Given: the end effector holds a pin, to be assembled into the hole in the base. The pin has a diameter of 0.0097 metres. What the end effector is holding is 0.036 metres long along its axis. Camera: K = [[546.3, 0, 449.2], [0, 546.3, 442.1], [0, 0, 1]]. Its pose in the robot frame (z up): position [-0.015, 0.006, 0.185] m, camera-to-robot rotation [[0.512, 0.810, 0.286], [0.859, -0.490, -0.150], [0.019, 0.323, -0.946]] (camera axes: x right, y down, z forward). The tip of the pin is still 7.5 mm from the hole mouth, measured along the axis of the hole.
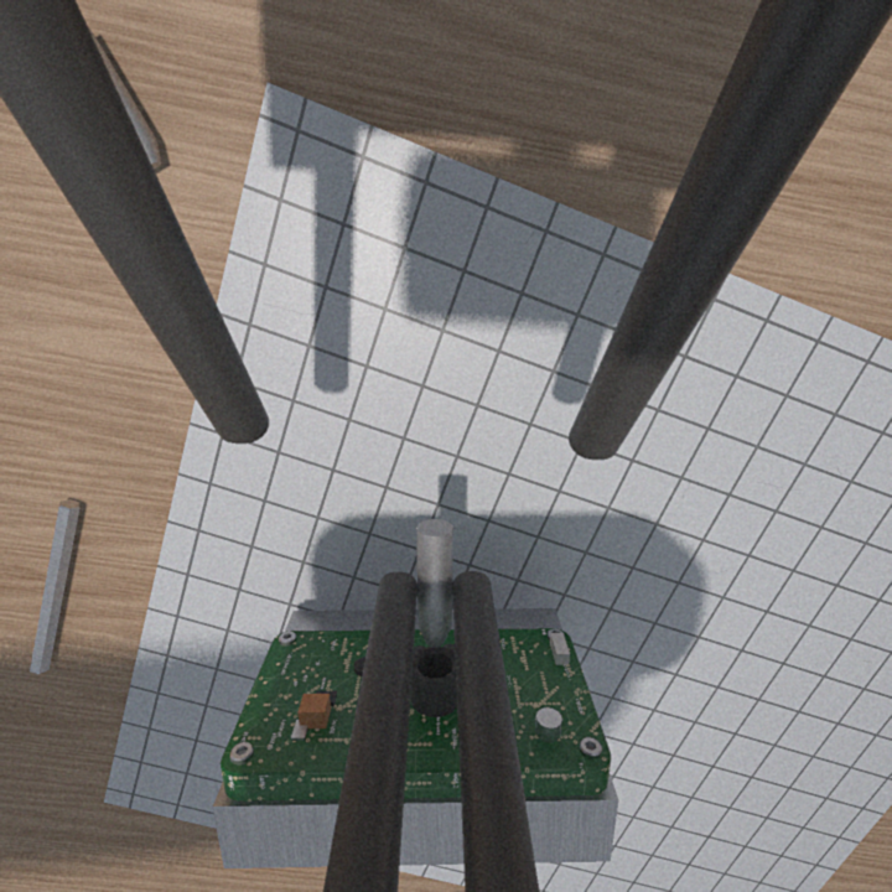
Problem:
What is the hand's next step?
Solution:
It's lined up and straight, so push it straight in.

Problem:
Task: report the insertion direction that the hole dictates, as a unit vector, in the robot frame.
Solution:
[0.86, -0.51, 0.00]

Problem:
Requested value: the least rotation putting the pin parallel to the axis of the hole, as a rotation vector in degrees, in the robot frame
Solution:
[0, 0, 0]
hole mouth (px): (435, 662)
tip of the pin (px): (435, 641)
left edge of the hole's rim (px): (417, 662)
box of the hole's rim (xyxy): [417, 650, 453, 675]
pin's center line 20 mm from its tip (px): (435, 580)
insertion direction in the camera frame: [0.00, 0.95, 0.32]
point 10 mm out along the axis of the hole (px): (435, 633)
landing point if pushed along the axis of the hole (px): (435, 662)
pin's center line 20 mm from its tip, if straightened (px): (434, 580)
